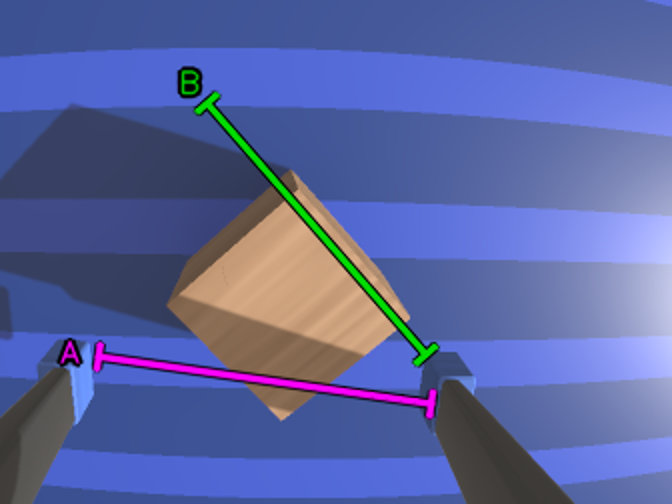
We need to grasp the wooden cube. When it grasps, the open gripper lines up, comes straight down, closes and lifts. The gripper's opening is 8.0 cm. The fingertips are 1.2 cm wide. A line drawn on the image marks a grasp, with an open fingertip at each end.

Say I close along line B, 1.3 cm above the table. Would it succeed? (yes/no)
yes
